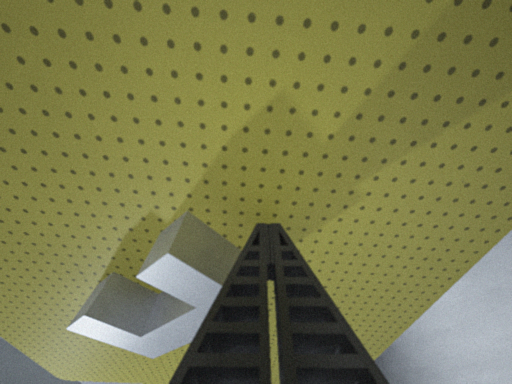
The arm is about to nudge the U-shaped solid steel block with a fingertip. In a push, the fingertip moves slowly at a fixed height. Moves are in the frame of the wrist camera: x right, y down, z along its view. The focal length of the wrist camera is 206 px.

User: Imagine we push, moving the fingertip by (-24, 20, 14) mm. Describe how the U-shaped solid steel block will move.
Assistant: It slides along with almost no turn.
